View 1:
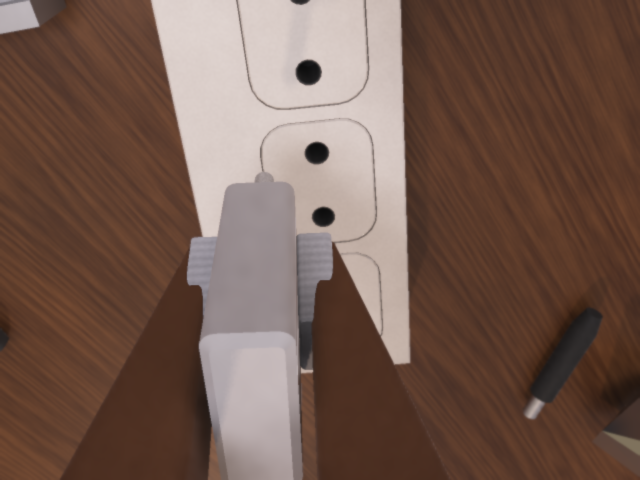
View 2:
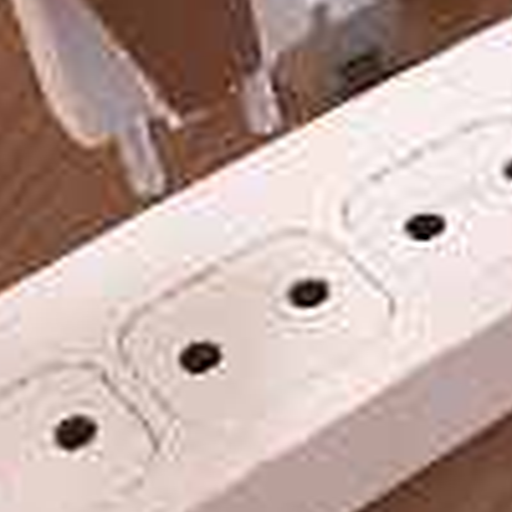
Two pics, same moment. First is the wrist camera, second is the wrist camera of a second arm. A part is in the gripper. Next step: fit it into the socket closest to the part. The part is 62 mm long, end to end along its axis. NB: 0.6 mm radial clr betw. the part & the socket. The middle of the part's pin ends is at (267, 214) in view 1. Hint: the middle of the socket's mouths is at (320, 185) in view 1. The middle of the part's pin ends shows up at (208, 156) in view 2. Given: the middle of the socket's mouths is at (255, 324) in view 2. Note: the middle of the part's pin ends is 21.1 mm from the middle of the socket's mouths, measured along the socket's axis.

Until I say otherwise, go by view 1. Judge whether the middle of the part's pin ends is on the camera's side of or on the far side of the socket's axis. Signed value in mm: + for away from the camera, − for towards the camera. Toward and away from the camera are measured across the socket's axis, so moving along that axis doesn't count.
-3
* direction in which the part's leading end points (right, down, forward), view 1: [-0.04, -0.56, 0.83]
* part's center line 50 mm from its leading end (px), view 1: (258, 369)

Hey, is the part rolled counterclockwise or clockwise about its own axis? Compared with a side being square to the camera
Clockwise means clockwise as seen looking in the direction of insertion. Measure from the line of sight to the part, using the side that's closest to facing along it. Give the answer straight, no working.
counterclockwise

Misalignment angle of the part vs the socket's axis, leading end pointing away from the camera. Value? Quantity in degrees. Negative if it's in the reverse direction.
-3

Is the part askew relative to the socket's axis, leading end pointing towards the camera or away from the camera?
towards
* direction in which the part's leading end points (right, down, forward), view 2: [0.06, 0.62, 0.78]
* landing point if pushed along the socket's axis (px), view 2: (233, 264)
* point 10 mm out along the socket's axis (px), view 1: (321, 203)

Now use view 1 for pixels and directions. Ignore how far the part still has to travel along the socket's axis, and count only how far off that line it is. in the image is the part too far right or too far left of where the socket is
too far left

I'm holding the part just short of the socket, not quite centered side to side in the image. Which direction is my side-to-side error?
Leftward.
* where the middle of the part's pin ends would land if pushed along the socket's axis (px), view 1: (269, 175)

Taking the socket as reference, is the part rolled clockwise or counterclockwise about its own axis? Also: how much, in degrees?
clockwise, 4 degrees
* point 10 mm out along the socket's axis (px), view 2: (243, 274)
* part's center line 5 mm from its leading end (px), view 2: (200, 129)

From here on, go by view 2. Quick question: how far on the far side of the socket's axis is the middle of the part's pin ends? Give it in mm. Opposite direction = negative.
14
